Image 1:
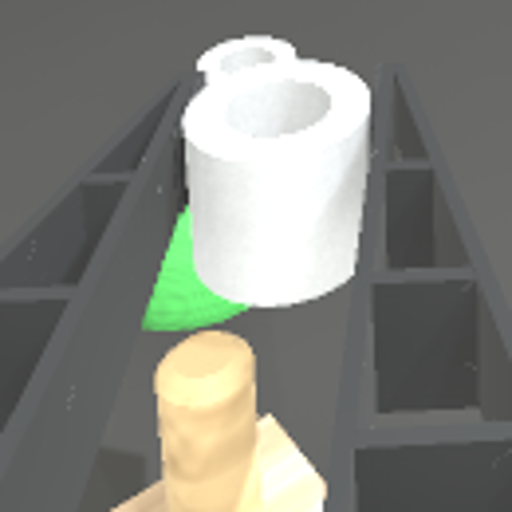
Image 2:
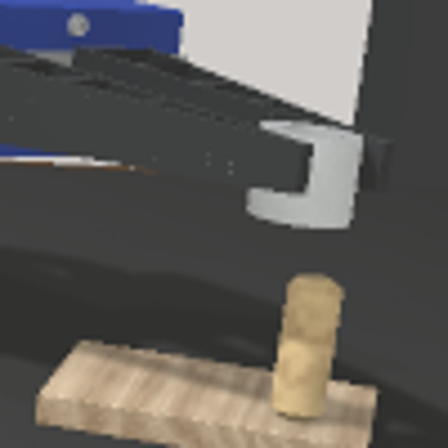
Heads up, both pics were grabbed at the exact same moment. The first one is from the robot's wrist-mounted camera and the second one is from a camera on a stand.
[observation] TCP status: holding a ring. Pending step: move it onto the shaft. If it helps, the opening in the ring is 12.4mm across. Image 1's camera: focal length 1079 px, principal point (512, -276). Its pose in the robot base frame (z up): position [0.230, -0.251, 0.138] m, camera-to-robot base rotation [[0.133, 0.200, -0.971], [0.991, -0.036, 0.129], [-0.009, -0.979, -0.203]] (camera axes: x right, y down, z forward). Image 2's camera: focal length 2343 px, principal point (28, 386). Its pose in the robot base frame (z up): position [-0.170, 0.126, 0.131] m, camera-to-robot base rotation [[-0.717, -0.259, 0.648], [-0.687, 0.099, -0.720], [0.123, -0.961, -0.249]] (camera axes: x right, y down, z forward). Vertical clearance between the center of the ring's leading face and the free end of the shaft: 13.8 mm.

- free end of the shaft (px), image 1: (203, 353)
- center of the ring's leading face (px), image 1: (286, 243)
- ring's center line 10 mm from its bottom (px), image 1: (281, 169)
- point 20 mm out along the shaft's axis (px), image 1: (192, 207)
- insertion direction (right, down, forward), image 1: [0.01, 0.98, 0.20]
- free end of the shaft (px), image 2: (317, 278)
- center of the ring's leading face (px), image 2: (298, 217)
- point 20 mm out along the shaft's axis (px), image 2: (331, 185)
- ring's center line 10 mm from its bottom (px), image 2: (305, 169)
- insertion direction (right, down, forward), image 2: [-0.12, 0.96, 0.25]
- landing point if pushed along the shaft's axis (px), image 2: (288, 282)
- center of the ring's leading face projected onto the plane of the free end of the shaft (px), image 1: (292, 342)
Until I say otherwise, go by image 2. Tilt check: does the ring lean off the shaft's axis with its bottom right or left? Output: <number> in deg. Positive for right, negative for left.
0
